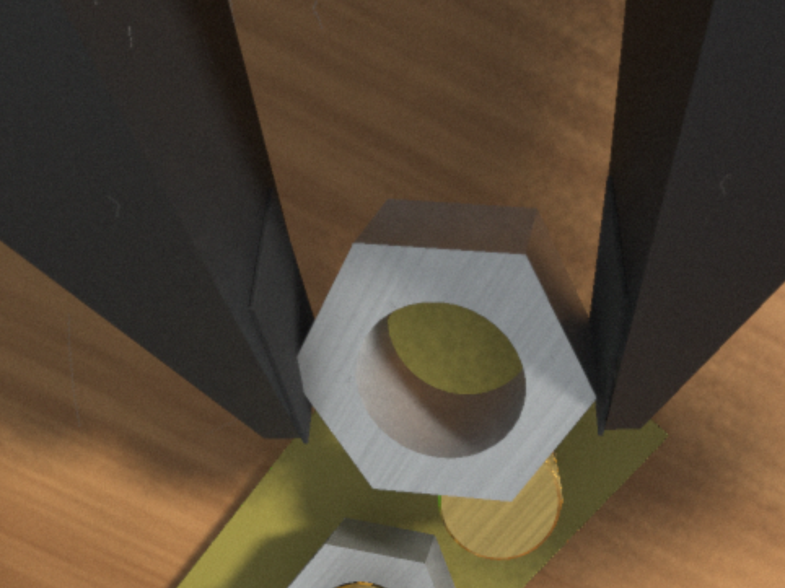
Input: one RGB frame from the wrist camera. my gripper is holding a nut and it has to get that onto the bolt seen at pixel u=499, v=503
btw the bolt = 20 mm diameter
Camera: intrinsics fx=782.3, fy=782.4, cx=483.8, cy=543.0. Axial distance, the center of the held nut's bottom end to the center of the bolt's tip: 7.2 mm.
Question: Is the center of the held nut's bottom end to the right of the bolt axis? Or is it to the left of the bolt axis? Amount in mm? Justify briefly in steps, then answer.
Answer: Leading end at [461, 326], bolt at [499, 503]
Gap along the axis ≈ 7.2 mm
Pushed straight on, it lands at [465, 323]
Its miss has a component of 33.5 px left
Scale that way ≈ 6.67 px/mm
Offset = 33.5 / 6.67 = 5.0 mm
Answer: 5.0 mm left
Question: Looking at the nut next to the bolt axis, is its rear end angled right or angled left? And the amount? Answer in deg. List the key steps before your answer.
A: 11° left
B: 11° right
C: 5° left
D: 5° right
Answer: Leading end at [461, 326]
10 mm back along its center line: [449, 359]
If it were straight, that would be at [455, 331]
The difference has a component of 6.2 px left
At about 7.99 px/mm, that's 6.2 / 7.99 = 0.8 mm
Its rear end leans asin(0.8 / 10) = 5° that way, so its leading end points right
Answer: C
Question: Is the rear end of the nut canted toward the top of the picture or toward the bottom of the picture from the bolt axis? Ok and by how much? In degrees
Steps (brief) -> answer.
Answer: Leading end at [461, 326]
10 mm back along its center line: [449, 359]
If it were straight, that would be at [455, 331]
The difference has a component of 28.3 px toward the bottom of the picture
At about 8.25 px/mm, that's 28.3 / 8.25 = 3.4 mm
Its rear end leans asin(3.4 / 10) = 20° that way, so its leading end points toward the top of the picture
Answer: 20° down
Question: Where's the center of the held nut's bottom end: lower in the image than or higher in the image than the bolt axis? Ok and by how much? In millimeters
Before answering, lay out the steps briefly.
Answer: Leading end at [461, 326], bolt at [499, 503]
Gap along the axis ≈ 7.2 mm
Pushed straight on, it lands at [465, 323]
Its miss has a component of 178.8 px toward the top of the picture
Scale that way ≈ 6.67 px/mm
Offset = 178.8 / 6.67 = 26.8 mm
Answer: 26.8 mm higher
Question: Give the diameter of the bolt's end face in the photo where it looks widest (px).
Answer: 117
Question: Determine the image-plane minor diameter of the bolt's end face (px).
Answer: 111
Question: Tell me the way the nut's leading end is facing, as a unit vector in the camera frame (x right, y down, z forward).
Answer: [0.13, -0.62, 0.77]
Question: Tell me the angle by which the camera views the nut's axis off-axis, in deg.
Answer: 25
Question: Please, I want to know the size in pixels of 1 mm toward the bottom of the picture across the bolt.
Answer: 6.2
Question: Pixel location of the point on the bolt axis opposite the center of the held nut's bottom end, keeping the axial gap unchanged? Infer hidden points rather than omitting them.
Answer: [497, 516]
